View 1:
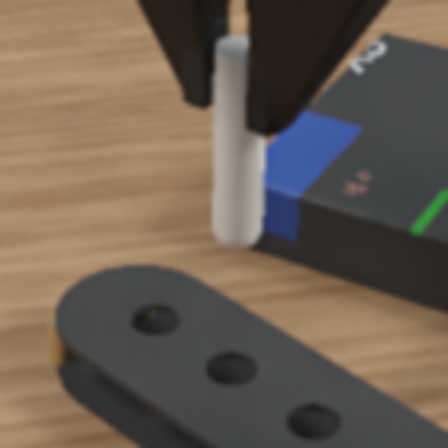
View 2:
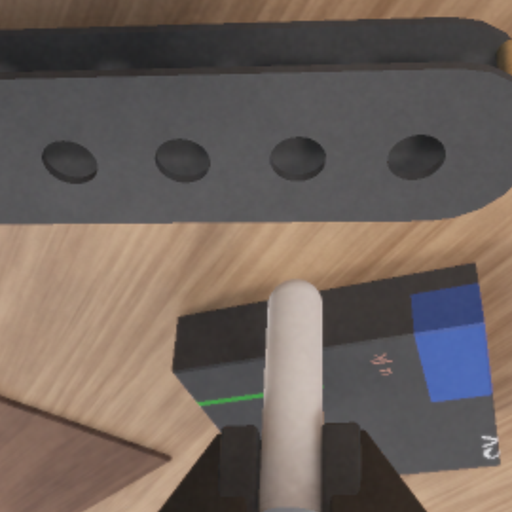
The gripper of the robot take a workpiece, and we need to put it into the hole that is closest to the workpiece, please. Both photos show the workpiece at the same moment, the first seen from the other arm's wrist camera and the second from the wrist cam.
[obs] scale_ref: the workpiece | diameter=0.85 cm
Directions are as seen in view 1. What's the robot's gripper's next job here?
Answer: It's lined up and straight, so slide it straight in.

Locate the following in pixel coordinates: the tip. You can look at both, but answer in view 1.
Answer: (236, 244)

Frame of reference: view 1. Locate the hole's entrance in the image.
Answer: (231, 368)

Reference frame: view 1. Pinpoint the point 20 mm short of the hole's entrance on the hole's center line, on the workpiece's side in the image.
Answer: (233, 282)

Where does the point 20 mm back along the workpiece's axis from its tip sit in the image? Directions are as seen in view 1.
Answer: (239, 148)

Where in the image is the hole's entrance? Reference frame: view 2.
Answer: (298, 159)

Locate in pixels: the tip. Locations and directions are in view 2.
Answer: (295, 285)

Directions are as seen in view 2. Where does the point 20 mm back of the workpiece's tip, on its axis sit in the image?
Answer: (293, 392)

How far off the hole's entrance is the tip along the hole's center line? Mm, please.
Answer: 28 mm

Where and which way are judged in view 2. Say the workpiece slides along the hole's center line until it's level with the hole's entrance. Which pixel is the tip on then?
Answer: (297, 162)

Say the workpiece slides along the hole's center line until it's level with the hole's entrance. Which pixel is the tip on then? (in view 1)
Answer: (233, 367)
